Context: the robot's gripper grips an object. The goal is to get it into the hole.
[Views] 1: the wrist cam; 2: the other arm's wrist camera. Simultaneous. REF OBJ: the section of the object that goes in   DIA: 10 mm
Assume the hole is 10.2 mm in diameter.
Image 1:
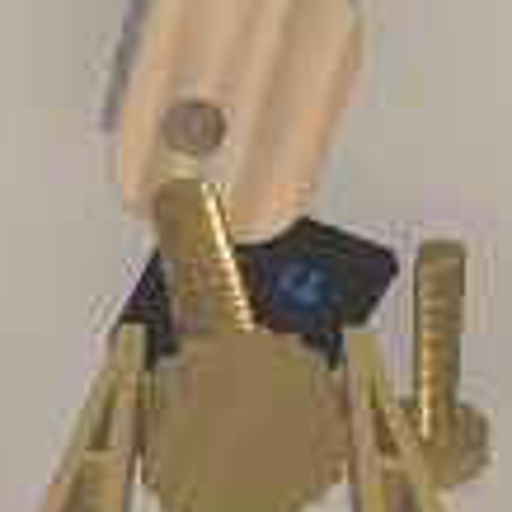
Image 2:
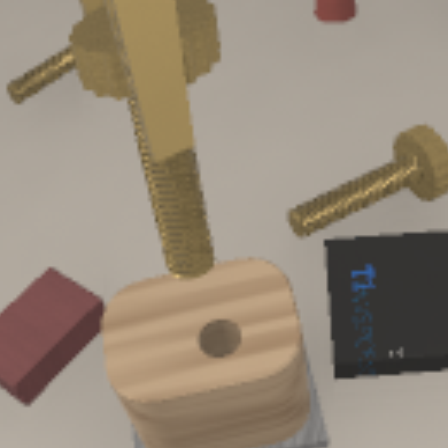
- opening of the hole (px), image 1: (193, 127)
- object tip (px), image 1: (184, 203)
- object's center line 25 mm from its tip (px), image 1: (210, 307)
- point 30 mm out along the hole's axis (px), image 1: (185, 216)
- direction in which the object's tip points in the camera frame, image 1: [-0.09, -0.65, 0.76]
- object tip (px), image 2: (191, 264)
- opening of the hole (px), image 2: (219, 338)
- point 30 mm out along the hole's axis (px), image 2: (197, 257)
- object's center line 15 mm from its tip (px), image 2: (178, 204)
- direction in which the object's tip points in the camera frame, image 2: [0.05, 0.68, 0.73]
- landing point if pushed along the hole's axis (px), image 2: (213, 341)
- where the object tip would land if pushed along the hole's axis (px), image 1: (193, 118)

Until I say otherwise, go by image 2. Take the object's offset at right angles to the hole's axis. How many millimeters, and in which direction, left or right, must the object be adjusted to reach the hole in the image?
1.6 mm, right

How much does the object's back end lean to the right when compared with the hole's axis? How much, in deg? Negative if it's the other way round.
3

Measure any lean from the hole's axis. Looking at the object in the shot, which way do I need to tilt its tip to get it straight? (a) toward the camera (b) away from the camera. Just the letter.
b

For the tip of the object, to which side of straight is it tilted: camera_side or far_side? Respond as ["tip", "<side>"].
["tip", "camera_side"]

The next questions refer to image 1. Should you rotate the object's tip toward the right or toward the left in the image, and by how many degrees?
Toward the right, 10°

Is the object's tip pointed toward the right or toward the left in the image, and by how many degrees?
Toward the left, 10°
